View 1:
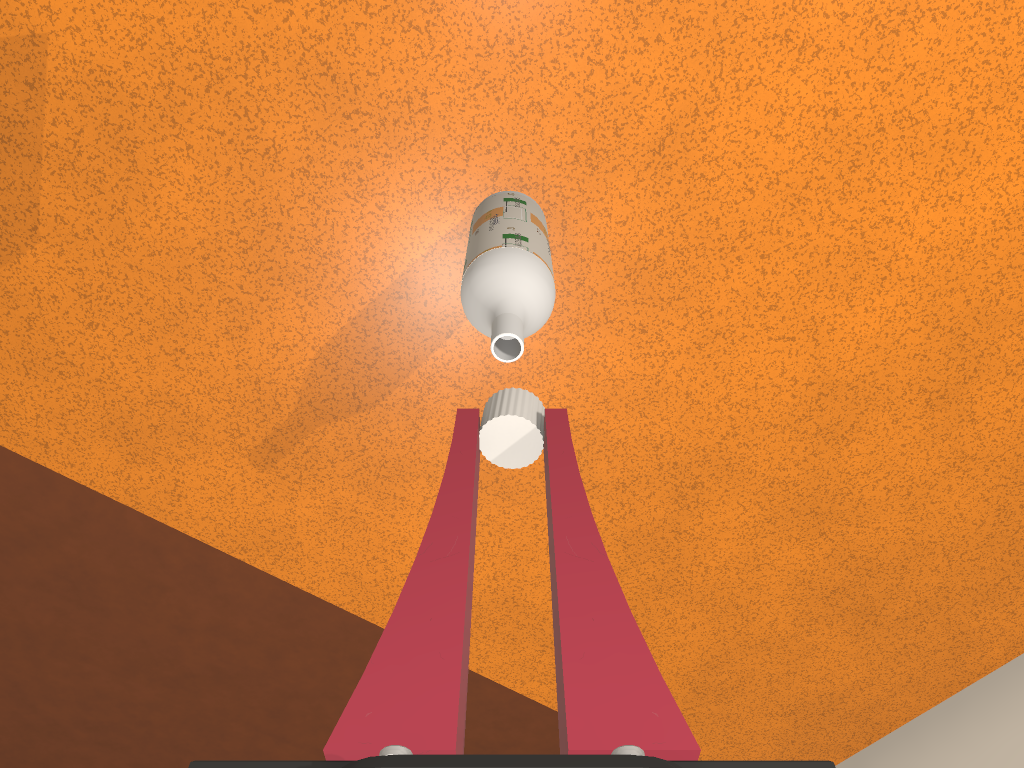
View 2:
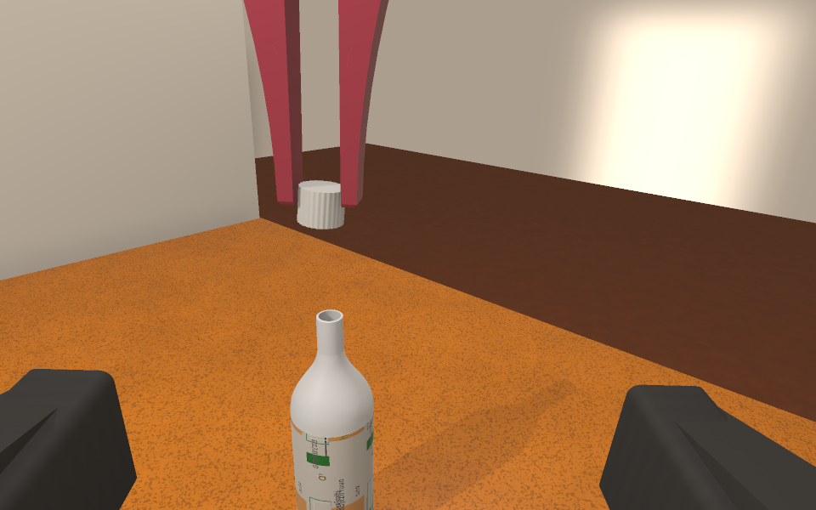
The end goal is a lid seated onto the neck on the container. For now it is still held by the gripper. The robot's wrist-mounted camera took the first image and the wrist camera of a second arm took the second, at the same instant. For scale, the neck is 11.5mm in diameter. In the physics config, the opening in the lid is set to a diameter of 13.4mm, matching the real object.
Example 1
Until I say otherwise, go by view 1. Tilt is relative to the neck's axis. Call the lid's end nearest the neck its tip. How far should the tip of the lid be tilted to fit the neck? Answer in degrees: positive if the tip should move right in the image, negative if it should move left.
-5°

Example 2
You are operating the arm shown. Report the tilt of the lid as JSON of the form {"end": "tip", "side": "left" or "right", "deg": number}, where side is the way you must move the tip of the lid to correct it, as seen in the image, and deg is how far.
{"end": "tip", "side": "left", "deg": 5}

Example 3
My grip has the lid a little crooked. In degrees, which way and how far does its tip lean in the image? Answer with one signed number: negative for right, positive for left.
-5°

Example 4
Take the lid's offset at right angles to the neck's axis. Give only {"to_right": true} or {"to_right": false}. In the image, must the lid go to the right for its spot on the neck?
{"to_right": false}
